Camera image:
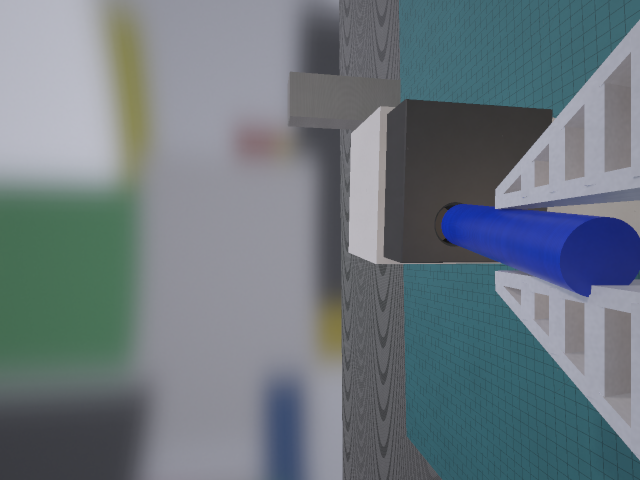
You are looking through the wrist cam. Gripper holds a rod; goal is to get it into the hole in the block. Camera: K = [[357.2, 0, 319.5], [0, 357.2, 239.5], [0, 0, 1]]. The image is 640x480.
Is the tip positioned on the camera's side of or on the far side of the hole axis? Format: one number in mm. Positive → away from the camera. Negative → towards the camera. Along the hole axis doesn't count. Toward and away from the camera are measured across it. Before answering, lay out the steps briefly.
Tip at (462, 224), hole at (455, 224)
Gap along the axis ≈ 10.3 mm
Pushed straight in, it lands at (444, 224)
Its miss has a component of 10.7 px towards the camera
Scale that way ≈ 2.91 px/mm
Offset = 10.7 / 2.91 = 3.7 mm
Answer: -3.7
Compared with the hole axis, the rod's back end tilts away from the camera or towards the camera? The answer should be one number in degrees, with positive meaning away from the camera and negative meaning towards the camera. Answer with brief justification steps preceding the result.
If it were straight, the rod would be seen about 31° from end-on
It's seen about 22° from end-on
Its back end leans 31 - 22 = 9° towards the camera, so its tip points away from the camera
Answer: -9
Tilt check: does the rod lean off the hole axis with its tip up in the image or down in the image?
up
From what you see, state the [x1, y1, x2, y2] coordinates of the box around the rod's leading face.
[441, 204, 483, 245]
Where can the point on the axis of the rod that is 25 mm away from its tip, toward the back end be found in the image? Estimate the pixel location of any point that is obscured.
(506, 235)
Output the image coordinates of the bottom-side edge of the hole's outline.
(453, 244)
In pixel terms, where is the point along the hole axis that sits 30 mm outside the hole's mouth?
(522, 227)
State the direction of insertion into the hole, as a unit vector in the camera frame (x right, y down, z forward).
[-0.16, -0.07, 0.99]
